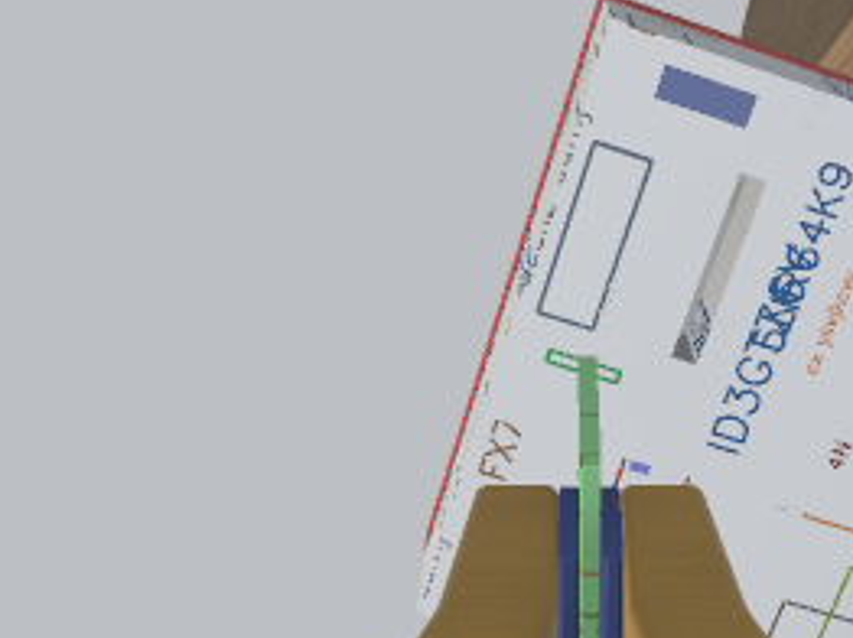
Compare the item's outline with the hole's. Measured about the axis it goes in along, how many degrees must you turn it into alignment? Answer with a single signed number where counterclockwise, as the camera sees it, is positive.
-18 degrees

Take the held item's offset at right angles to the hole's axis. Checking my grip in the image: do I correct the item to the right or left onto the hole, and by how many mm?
Right, 20.4 mm

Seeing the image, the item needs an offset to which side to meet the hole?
The right

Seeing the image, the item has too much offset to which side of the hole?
The left

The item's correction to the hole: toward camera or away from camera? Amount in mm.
Toward camera, 9.5 mm.

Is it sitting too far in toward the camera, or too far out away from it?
Too far out away from it

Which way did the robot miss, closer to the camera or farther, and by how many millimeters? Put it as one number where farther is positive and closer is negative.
+9.5 mm
